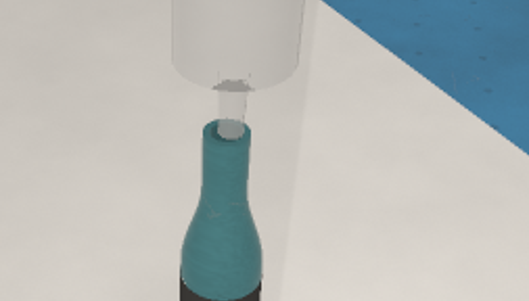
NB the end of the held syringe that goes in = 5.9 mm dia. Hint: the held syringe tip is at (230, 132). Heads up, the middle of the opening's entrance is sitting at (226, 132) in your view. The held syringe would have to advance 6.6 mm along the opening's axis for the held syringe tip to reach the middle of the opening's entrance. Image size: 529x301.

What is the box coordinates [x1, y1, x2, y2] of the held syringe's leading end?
[218, 125, 242, 139]
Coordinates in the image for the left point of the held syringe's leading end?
(218, 131)
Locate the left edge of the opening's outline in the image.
(209, 131)
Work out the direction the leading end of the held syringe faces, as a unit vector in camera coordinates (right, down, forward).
[0.06, 0.79, 0.61]
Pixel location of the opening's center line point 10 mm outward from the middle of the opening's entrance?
(228, 91)
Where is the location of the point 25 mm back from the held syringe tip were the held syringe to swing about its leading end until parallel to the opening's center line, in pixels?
(236, 17)
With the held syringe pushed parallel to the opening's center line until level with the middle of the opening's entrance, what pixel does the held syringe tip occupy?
(229, 159)
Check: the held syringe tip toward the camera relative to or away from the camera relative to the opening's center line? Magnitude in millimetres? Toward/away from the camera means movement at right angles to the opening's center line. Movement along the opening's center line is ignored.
toward, 9.1 mm
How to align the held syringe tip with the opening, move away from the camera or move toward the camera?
away
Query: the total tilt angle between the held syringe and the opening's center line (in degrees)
0.3°
